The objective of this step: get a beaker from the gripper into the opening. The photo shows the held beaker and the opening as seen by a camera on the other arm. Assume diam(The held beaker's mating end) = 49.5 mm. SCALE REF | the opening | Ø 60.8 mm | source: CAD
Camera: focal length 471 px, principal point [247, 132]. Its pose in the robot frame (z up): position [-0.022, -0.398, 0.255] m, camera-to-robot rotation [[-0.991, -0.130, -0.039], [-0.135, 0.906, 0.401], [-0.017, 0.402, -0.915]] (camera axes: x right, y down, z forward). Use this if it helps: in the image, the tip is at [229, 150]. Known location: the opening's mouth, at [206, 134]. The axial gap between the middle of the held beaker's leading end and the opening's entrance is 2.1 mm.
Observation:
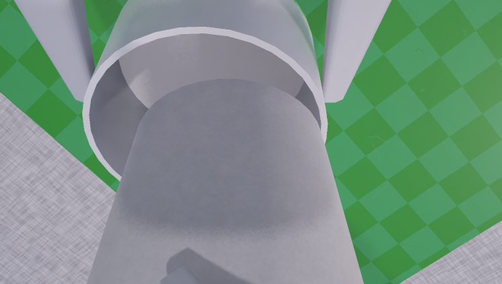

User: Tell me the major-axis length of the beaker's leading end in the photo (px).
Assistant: 186
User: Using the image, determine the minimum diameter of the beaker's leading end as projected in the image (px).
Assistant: 125
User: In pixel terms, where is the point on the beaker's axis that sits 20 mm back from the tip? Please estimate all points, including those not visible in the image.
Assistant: [228, 213]
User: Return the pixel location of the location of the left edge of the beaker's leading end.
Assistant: [136, 145]
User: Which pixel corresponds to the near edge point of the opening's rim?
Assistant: [211, 34]
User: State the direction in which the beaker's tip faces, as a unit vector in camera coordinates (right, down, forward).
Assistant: [-0.01, -0.72, 0.70]
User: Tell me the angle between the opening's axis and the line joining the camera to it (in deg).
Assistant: 42.2
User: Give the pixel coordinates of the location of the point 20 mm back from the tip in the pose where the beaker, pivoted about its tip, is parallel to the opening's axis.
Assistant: [226, 209]
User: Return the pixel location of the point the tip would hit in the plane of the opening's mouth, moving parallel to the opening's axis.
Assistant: [229, 145]
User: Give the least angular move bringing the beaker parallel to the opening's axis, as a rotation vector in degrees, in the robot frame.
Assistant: [4, 2, 0]
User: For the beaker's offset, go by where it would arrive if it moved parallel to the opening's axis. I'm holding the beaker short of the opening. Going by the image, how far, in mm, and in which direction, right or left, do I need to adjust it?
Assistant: 6.6 mm, left
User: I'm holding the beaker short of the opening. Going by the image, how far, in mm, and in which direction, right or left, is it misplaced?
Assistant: 6.6 mm, right
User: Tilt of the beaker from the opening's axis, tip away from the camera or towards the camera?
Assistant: Towards
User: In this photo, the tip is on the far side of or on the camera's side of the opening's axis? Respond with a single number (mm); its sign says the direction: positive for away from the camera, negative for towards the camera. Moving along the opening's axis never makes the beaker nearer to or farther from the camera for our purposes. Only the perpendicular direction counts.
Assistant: 3.1
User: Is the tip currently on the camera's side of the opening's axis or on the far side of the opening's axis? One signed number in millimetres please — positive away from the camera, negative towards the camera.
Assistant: 3.1
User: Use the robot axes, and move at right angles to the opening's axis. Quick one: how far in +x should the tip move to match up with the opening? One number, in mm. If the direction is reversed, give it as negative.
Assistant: 6.6
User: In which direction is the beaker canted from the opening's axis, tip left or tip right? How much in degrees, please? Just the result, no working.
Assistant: 1.4 deg left
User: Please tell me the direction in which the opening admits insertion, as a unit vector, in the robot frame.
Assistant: [0.05, -0.30, -0.95]
